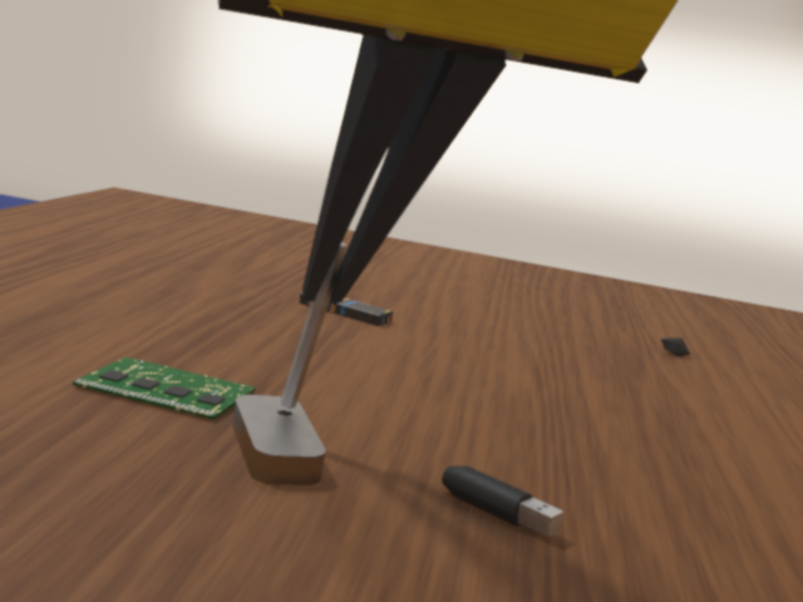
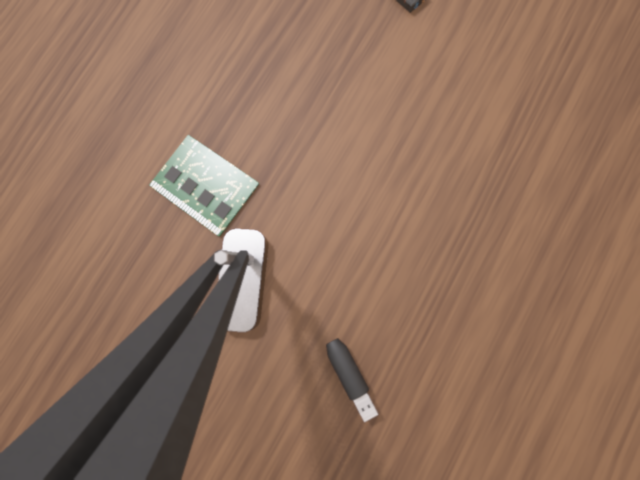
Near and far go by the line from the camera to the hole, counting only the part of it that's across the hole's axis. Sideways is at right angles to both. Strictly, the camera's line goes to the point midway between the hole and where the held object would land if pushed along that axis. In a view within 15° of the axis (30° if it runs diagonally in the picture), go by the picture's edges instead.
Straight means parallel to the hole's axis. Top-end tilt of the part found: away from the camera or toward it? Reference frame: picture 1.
The top end is tilted 4.4° toward the camera.
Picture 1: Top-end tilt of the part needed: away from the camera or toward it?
The top end needs tilting 4.4° away from the camera.
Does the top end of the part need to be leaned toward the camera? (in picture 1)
No
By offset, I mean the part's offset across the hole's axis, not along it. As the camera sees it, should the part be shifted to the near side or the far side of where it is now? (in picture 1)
the near side
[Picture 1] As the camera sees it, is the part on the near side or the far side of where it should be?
the far side
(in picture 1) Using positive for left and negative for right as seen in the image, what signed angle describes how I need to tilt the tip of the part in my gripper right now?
-8.8°
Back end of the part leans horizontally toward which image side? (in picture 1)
Right
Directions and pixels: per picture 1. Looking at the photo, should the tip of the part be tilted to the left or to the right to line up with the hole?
To the right.
